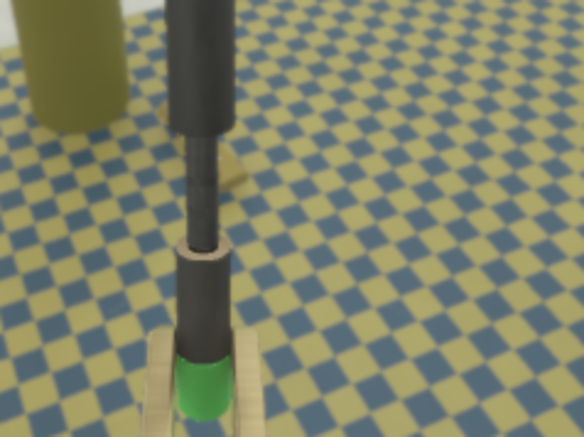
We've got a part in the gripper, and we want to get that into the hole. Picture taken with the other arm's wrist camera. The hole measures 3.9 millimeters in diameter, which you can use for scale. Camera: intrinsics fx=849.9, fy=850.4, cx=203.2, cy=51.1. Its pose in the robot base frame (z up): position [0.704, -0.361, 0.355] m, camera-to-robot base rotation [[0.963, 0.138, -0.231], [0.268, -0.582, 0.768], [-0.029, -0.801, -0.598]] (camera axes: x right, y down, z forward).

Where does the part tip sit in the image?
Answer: [203, 244]

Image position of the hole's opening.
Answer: [203, 245]

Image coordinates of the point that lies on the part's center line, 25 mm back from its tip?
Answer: [200, 20]

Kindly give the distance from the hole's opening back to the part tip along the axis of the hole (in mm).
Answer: 7.9 mm

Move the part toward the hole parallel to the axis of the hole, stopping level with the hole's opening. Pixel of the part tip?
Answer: [203, 308]

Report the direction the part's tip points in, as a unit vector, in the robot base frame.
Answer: [0.07, -0.31, -0.95]

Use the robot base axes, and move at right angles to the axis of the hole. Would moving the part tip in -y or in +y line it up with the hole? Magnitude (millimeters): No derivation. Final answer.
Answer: +y, 11.7 mm

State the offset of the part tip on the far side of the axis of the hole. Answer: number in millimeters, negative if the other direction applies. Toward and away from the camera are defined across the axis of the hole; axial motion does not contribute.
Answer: -12.8

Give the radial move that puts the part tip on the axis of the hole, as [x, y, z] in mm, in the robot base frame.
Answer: [-3.4, 11.7, -4.0]

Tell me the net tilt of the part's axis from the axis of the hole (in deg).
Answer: 0.4°
